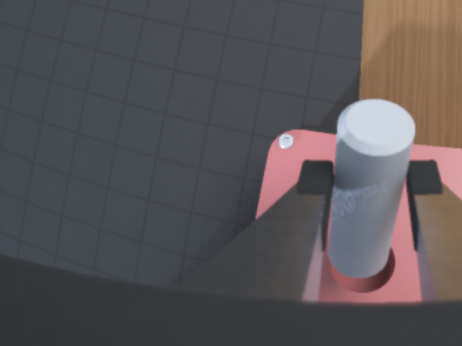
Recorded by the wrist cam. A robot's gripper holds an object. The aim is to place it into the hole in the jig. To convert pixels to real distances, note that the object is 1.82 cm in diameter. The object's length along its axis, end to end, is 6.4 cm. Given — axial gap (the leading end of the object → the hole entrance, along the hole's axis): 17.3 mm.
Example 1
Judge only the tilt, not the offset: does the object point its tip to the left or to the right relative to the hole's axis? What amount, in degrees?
2.9 degrees left
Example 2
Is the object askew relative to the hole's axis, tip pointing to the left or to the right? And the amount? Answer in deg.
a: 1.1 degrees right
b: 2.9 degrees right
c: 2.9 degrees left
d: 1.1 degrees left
c
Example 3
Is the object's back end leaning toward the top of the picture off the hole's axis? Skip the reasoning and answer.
Yes
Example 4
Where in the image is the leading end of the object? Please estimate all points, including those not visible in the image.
[357, 255]
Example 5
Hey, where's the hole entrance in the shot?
[362, 261]
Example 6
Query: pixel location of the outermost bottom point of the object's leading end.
[358, 275]
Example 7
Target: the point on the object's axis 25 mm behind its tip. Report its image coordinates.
[364, 212]
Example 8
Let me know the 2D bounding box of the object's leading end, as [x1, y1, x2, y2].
[333, 236, 381, 275]
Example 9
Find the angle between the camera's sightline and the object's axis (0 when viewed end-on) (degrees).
29.8
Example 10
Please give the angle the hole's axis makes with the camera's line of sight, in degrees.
5.0
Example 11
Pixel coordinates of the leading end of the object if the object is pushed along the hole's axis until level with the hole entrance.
[356, 260]
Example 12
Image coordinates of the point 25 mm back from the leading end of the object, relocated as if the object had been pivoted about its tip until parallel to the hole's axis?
[359, 247]
